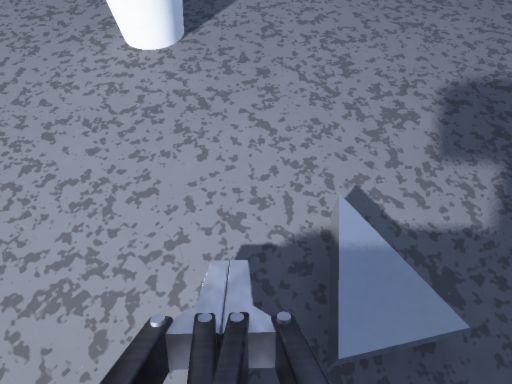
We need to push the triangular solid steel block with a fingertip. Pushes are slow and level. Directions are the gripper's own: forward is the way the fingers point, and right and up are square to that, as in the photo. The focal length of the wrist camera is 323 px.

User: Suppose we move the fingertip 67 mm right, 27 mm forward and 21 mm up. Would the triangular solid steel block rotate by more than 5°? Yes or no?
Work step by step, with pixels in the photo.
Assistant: The push goes from (230, 273) to (360, 210).
In the photo, it goes mostly right.
The center of mass is at (371, 291).
The push's line passes above the center of mass.
Pushing right, above the center of mass, turns it clockwise.
Answer: Yes

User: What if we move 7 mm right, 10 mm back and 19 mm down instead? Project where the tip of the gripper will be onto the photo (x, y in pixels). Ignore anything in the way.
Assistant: (245, 324)
